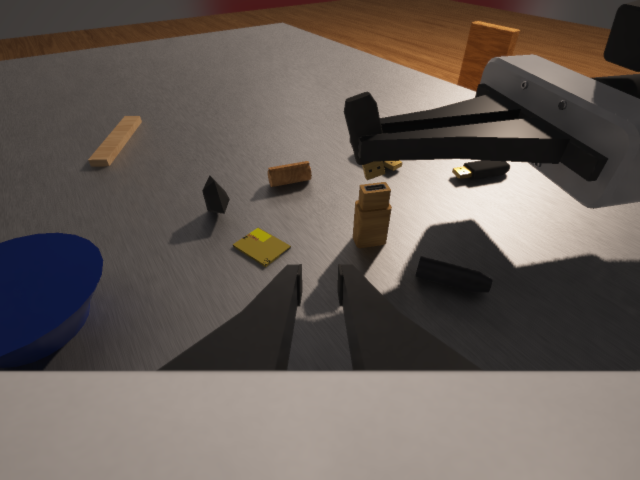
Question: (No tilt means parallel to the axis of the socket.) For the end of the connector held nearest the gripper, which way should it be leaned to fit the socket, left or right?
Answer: right
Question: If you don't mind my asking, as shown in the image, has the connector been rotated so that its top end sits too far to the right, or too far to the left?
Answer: Its top end sits 16.4° too far to the left.
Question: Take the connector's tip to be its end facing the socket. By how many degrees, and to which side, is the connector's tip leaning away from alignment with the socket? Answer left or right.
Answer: 16.4 degrees, right
